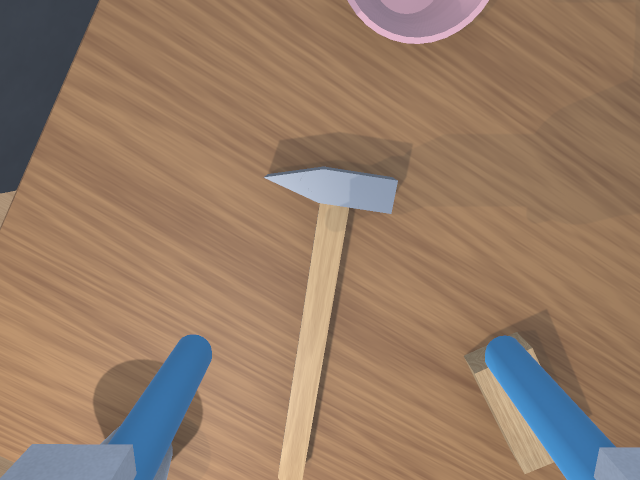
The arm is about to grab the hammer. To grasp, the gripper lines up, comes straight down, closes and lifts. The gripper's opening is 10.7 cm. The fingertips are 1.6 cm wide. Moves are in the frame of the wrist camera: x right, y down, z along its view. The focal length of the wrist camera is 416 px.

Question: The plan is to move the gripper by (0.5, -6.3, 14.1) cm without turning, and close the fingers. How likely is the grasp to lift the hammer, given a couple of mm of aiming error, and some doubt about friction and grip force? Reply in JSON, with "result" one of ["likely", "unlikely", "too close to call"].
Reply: {"result": "likely"}

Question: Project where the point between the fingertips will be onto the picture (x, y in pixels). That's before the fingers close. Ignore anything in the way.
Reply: (341, 214)

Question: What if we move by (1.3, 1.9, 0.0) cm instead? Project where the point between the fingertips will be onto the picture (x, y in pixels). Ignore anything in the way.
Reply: (382, 399)

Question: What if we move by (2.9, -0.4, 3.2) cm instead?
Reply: (405, 325)

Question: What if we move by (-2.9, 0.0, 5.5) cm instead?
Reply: (285, 324)
